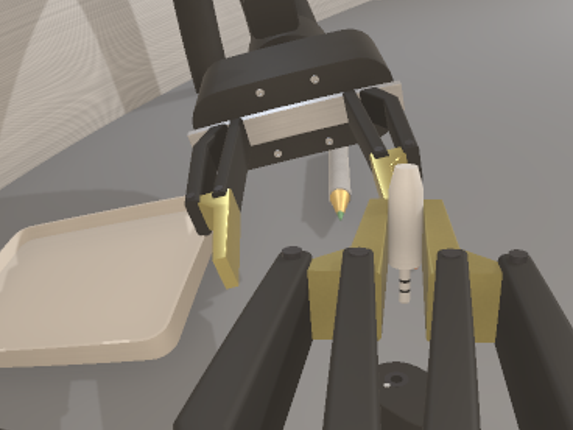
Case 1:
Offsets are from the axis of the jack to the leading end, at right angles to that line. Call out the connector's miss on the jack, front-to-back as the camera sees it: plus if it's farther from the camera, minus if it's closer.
+1.7 mm
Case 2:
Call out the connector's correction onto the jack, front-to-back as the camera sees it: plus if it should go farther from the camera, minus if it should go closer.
-1.7 mm
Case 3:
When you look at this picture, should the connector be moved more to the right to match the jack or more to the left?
left
